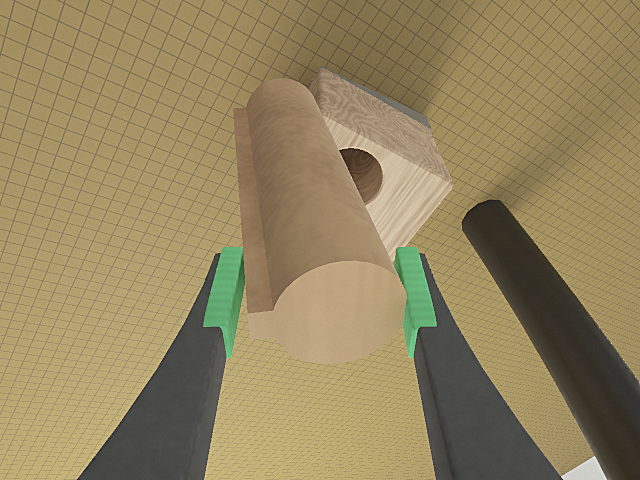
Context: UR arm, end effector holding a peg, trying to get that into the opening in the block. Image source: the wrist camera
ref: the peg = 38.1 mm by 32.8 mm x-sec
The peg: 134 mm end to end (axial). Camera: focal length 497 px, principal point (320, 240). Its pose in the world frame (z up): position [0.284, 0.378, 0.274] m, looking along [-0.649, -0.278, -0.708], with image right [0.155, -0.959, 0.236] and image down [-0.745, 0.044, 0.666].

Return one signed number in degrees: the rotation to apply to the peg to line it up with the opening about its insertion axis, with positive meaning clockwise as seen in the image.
29

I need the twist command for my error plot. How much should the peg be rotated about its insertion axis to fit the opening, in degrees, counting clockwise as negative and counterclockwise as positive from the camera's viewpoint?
-29°

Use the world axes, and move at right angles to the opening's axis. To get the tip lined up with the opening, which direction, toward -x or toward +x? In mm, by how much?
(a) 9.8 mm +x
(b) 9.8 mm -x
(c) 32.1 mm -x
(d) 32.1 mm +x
c

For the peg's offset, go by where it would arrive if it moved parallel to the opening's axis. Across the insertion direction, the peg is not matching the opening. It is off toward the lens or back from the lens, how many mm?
Toward the lens, 37.6 mm.

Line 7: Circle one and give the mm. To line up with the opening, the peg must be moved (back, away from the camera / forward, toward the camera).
Back, away from the camera, 37.6 mm

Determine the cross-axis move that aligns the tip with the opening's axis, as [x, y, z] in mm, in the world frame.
[-32.1, -36.1, 12.6]

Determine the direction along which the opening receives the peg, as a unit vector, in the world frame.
[-0.10, -0.25, -0.96]

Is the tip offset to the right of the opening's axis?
no

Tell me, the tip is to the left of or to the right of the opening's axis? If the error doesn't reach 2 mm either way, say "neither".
left

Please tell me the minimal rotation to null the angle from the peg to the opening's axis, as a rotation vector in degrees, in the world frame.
[-9, -2, 1]

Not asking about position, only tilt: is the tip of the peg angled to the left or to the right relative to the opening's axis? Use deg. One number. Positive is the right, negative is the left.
-9
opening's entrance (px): (349, 179)
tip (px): (281, 114)
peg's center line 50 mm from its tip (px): (295, 162)
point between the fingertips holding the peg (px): (319, 261)
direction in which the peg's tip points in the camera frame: [-0.17, -0.56, 0.81]
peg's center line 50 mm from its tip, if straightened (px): (273, 164)
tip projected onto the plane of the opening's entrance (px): (282, 108)
